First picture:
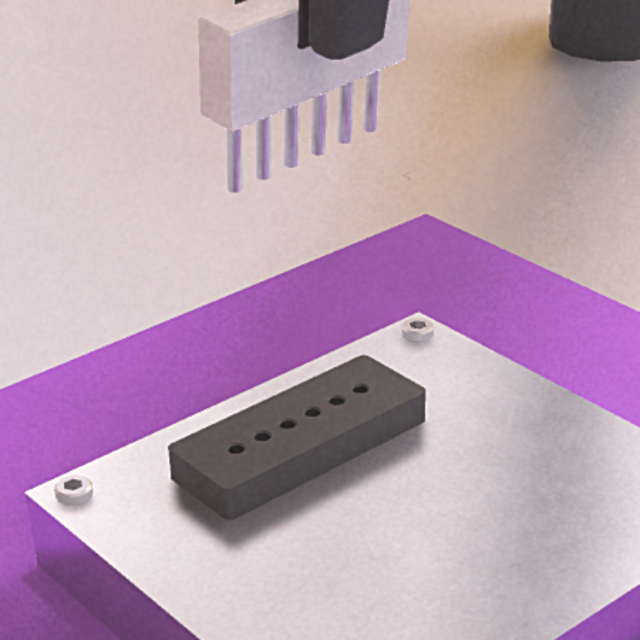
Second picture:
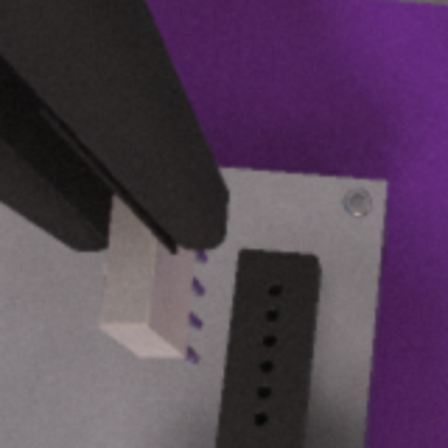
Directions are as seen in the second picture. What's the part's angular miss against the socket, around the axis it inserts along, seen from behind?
3 degrees counterclockwise
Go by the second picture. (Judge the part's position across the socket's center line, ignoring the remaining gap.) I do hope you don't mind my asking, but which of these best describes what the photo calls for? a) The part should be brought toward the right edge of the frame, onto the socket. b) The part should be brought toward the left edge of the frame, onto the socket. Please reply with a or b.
a
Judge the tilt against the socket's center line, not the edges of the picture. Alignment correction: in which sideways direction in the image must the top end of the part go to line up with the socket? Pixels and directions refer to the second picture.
Right
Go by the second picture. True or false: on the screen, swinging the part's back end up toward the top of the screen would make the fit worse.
True
